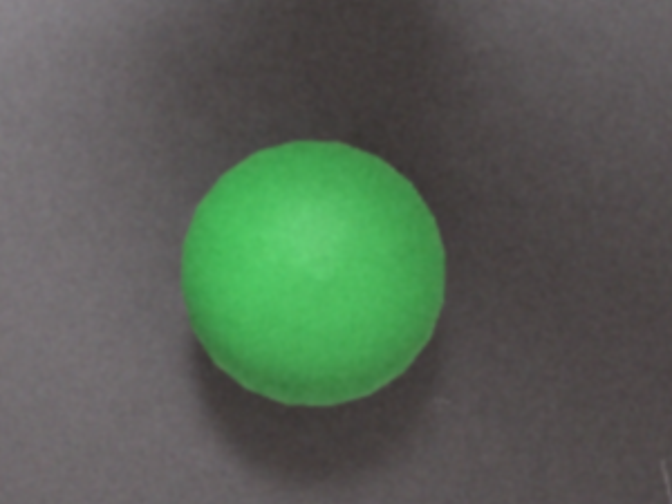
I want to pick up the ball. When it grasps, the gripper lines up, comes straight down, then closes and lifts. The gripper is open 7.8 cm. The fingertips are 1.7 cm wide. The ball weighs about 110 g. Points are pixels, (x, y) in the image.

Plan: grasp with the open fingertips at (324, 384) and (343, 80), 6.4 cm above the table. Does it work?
No
